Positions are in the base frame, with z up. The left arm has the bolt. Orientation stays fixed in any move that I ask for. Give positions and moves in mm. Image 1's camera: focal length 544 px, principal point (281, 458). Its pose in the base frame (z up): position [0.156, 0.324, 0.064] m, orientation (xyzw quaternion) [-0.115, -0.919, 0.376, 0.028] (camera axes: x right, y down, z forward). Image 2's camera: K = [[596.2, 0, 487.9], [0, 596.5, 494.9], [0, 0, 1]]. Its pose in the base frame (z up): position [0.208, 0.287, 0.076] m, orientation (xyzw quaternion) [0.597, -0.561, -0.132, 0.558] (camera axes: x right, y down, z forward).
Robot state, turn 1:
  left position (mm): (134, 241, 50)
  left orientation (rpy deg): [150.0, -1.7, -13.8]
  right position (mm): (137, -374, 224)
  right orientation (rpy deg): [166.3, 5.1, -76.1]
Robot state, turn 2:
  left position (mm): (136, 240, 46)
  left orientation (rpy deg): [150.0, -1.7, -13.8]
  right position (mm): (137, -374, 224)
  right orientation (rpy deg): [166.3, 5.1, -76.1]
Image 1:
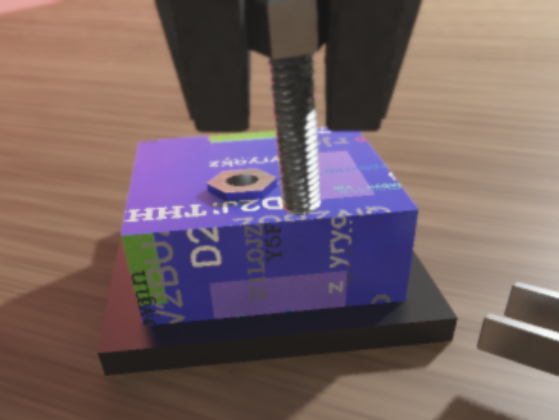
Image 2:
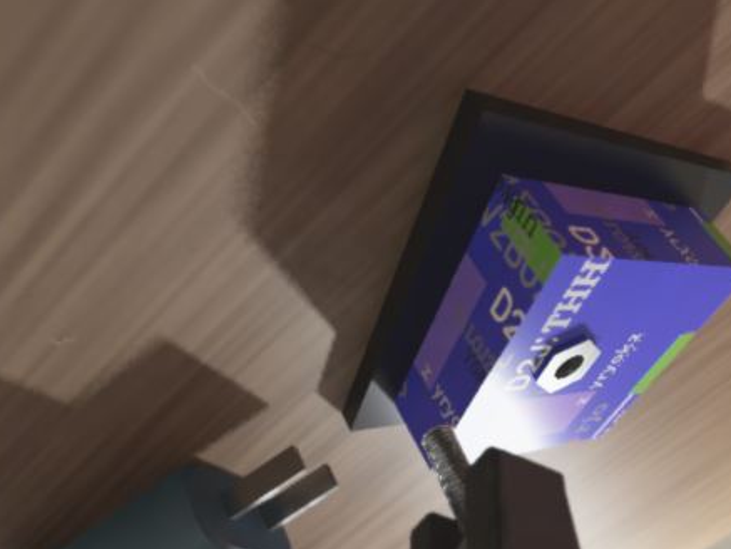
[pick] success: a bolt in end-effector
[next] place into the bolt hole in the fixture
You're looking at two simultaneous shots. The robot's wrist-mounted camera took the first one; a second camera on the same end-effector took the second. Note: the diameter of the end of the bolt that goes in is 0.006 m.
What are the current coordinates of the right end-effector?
(137, -374, 224)
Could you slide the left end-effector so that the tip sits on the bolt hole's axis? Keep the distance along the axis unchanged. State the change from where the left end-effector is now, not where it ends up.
(4, -30, 0)
